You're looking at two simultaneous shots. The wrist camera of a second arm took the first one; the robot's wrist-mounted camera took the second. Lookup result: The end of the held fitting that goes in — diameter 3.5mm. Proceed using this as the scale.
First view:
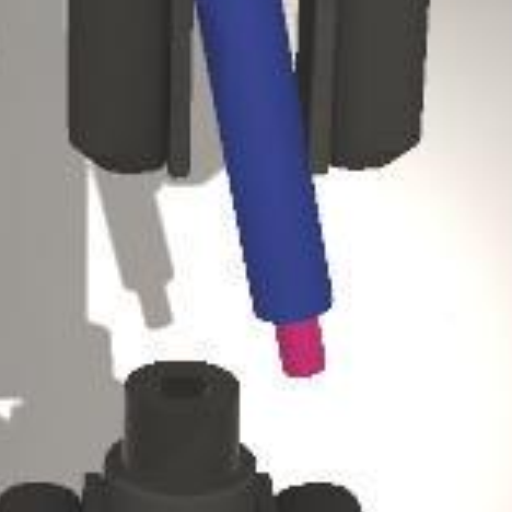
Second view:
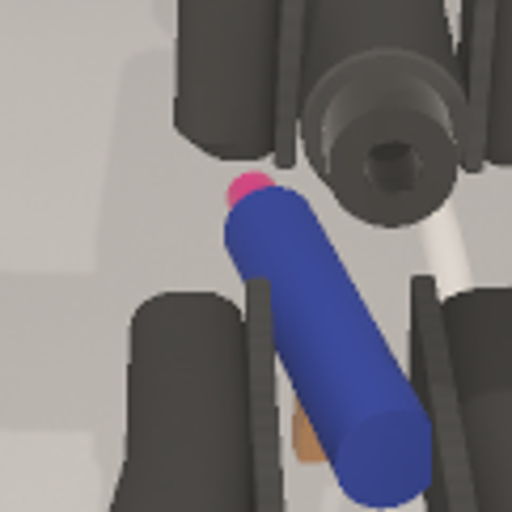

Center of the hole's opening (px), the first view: (182, 385)
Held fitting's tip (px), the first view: (304, 367)
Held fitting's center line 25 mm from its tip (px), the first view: (250, 67)
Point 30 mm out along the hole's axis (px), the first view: (191, 12)
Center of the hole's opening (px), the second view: (392, 167)
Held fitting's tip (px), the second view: (251, 194)
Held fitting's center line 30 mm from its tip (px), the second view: (364, 412)
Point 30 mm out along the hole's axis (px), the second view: (428, 379)
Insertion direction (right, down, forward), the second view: [-0.05, -0.30, 0.95]
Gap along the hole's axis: 0.5 mm
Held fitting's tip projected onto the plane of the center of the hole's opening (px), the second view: (251, 191)
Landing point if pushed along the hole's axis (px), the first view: (304, 373)
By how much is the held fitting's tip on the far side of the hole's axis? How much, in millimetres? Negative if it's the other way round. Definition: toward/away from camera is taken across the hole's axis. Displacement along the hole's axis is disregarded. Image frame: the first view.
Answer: 2.8
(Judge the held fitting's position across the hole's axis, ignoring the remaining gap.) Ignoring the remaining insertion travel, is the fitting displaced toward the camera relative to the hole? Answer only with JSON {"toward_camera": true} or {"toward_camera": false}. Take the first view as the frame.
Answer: {"toward_camera": false}
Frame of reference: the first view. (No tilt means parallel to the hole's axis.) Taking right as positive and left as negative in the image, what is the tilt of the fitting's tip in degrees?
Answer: 11°
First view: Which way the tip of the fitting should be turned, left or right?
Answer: It should be turned to the left.
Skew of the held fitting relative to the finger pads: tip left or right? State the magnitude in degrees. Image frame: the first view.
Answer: Right, 11°
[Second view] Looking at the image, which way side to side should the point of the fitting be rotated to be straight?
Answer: Right
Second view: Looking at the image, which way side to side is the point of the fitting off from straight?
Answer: Left
